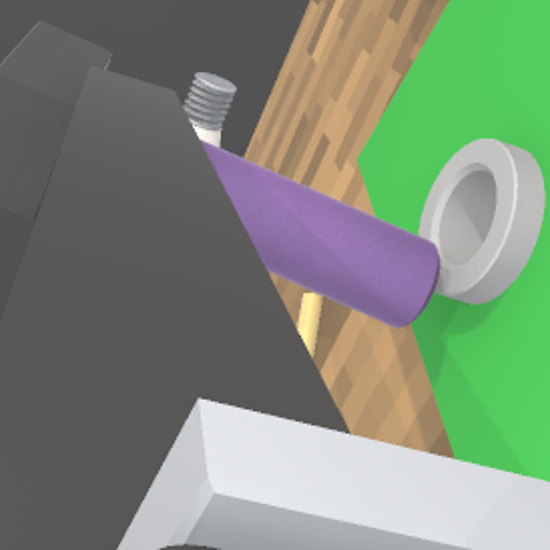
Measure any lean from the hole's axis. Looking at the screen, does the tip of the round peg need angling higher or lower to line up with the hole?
Higher

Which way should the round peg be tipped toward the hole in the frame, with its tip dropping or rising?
rising

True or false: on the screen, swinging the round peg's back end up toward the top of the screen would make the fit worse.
True

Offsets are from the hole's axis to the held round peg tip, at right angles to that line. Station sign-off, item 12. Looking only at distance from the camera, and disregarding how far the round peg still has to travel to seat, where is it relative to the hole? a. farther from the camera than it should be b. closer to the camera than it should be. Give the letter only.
a

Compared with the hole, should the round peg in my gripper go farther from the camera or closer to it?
It should go closer to the camera.

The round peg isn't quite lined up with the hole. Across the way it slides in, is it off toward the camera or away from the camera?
away

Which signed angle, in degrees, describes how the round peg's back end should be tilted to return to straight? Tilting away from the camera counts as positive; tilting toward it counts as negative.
-7.3°

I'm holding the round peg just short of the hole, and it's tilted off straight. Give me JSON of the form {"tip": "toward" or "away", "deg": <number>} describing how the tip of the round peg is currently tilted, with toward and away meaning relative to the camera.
{"tip": "toward", "deg": 7.3}

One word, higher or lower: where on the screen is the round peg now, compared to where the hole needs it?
lower

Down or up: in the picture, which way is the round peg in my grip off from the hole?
down
